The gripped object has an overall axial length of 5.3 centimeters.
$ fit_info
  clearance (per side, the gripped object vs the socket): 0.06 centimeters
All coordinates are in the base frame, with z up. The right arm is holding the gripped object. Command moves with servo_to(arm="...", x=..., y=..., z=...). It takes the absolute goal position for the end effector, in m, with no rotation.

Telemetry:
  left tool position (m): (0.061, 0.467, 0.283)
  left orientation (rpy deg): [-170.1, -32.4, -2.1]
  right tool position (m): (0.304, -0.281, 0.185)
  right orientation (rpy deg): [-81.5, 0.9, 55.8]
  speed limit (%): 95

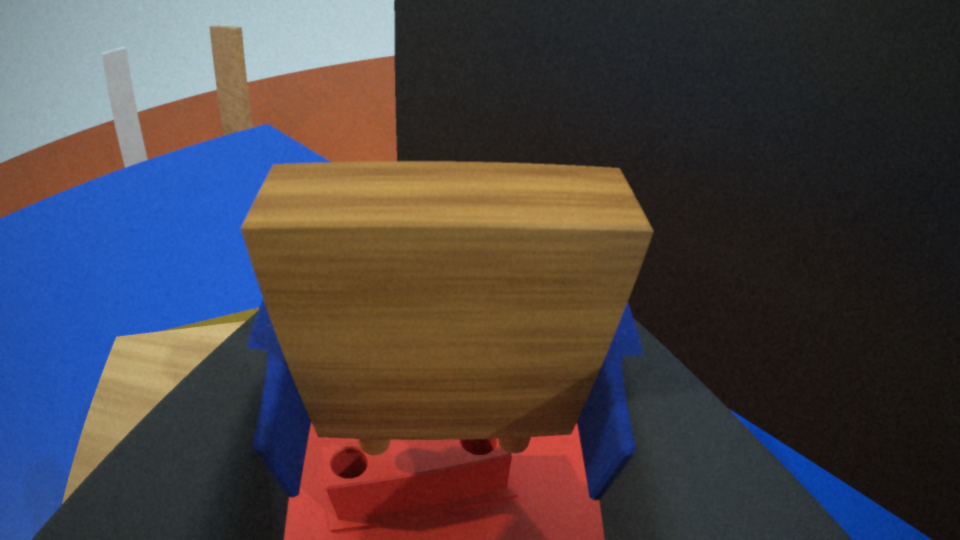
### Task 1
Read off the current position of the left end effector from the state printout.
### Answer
(0.061, 0.467, 0.283)

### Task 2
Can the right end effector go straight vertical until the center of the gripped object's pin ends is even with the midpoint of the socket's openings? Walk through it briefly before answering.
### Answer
Now at (0.304, -0.281, 0.185)
Move by (0.000, 0.000, -0.004)
x: 0.304 + 0.000 = 0.304
y: -0.281 + 0.000 = -0.281
z: 0.185 - 0.004 = 0.181
=> servo_to(arm="right", x=0.304, y=-0.281, z=0.181)

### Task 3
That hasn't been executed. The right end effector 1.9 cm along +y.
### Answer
servo_to(arm="right", x=0.304, y=-0.262, z=0.185)
